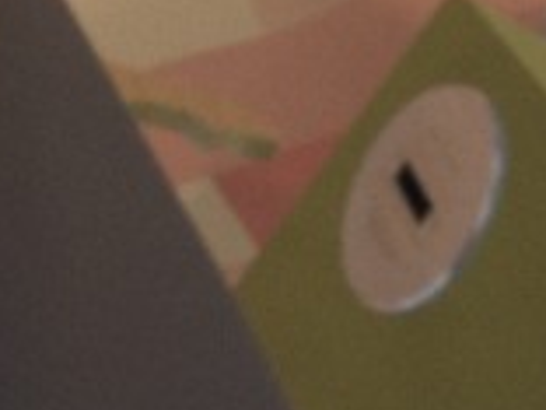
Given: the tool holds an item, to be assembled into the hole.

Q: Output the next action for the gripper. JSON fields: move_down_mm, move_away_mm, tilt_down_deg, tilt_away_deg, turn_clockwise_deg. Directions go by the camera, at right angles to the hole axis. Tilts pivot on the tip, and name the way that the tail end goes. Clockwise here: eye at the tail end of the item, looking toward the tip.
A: {"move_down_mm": -2.6, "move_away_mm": -1.0, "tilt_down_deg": -9, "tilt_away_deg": -1, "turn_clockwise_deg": 1}
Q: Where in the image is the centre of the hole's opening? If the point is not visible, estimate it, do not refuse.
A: [413, 192]
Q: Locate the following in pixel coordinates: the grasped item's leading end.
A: [272, 145]
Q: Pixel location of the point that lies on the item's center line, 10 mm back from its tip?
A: [182, 115]
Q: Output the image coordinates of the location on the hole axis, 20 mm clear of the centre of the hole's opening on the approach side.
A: [250, 105]
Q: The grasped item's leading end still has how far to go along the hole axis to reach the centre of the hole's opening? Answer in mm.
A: 16 mm
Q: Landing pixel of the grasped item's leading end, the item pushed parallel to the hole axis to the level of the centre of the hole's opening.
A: [397, 212]
